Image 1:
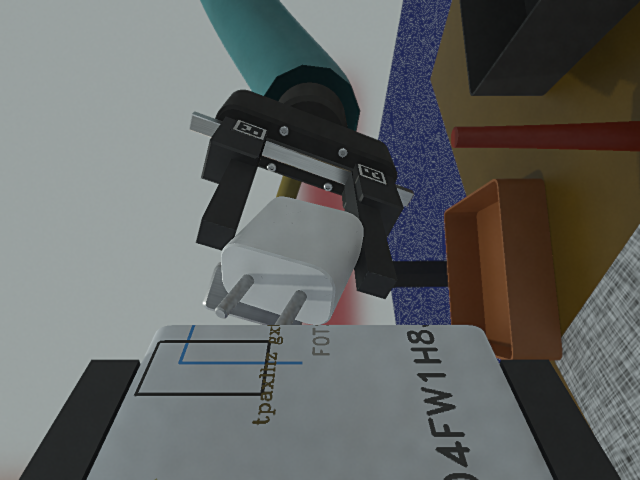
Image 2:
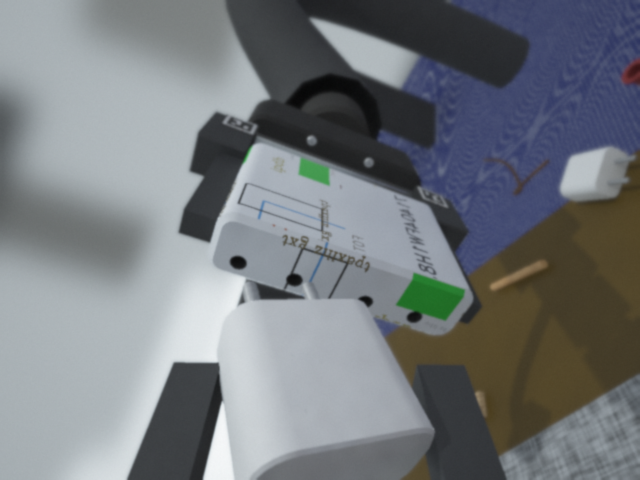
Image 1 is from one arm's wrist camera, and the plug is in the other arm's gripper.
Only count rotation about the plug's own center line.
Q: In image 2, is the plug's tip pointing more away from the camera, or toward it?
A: away

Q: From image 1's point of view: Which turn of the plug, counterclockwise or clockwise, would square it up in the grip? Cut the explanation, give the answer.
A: clockwise
